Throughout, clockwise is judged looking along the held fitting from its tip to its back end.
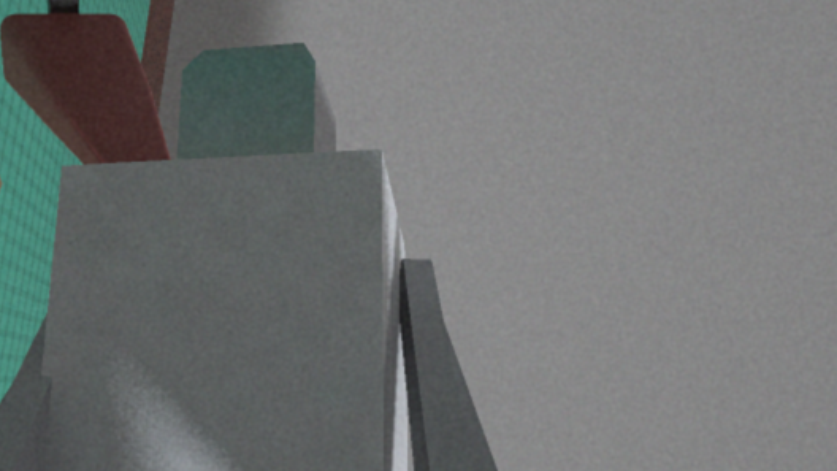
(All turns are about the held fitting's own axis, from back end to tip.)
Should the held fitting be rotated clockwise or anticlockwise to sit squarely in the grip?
anticlockwise
